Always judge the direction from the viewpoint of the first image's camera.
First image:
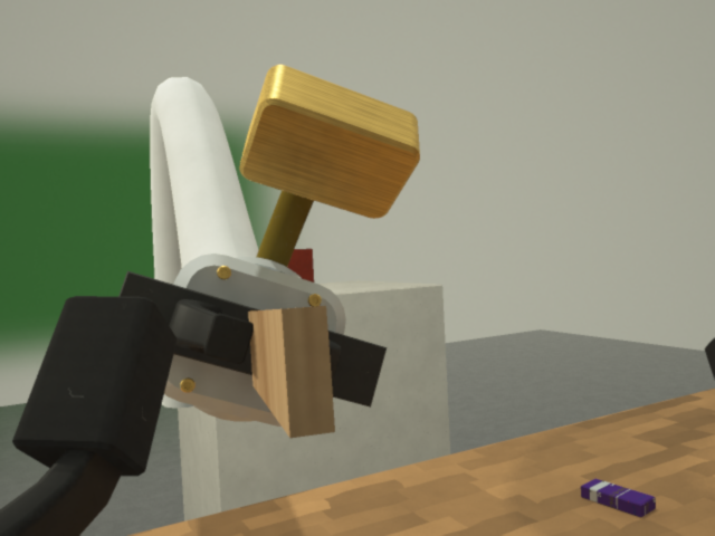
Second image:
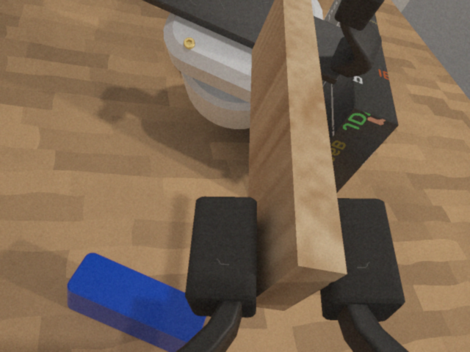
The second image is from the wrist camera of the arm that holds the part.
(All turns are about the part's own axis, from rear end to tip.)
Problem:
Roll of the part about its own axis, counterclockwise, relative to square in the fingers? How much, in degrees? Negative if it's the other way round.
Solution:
21

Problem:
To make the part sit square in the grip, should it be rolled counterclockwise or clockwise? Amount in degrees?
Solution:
Clockwise, 21°
